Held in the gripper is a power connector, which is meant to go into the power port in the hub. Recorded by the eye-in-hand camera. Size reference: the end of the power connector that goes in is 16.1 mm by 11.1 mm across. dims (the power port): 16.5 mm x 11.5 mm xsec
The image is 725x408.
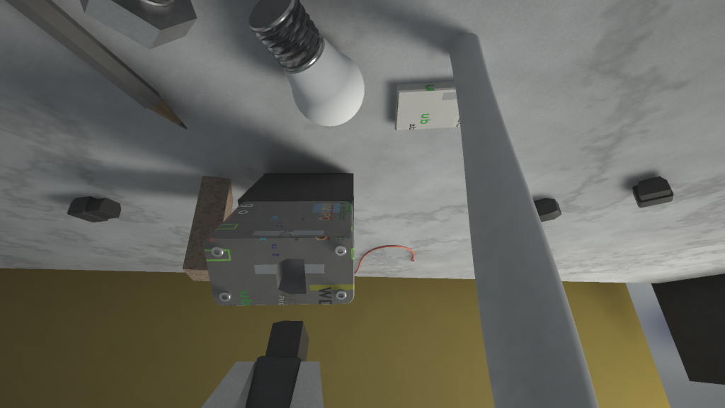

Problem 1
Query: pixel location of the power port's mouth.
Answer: (290, 276)

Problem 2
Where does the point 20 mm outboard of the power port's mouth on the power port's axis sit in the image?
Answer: (280, 310)

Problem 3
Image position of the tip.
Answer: (291, 329)

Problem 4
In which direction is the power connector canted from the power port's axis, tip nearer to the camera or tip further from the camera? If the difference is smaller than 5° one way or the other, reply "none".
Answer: Nearer

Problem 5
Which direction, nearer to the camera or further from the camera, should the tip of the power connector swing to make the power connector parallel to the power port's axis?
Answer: Further

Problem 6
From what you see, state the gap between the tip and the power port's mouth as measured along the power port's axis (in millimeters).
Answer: 17 mm

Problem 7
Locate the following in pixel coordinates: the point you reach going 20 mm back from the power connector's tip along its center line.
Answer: (279, 393)

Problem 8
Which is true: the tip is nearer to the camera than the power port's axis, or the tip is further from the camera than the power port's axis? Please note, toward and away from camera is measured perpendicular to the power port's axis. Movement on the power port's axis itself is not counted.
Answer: Further

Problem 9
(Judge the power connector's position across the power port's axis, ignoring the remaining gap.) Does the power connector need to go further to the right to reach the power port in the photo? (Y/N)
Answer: N

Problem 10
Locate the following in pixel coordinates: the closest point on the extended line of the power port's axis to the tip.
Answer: (282, 305)

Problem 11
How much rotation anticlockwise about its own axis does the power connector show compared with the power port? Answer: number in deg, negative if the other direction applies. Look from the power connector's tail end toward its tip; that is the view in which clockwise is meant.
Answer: +1

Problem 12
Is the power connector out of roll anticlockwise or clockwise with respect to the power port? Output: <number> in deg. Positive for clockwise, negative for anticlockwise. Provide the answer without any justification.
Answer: -1
